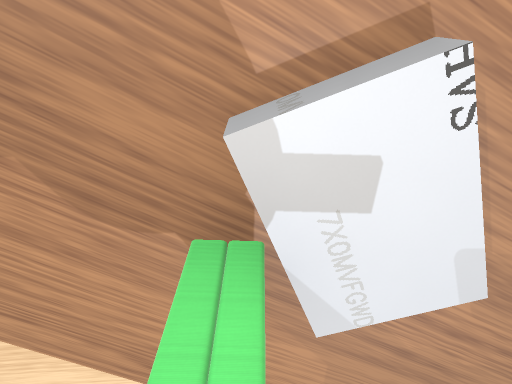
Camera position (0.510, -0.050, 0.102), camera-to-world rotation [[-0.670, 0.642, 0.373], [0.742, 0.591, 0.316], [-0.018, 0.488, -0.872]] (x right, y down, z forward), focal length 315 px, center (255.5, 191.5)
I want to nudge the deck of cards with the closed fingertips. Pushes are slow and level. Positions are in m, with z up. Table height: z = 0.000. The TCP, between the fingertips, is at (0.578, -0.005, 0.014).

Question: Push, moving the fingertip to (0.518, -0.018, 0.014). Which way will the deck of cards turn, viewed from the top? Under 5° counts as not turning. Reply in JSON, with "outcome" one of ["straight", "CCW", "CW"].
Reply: {"outcome": "CW"}

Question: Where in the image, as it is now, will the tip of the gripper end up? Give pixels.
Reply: (326, 123)

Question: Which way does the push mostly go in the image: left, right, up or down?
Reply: up

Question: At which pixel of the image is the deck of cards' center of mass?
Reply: (365, 213)

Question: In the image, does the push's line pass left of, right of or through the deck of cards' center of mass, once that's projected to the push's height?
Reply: Left of it
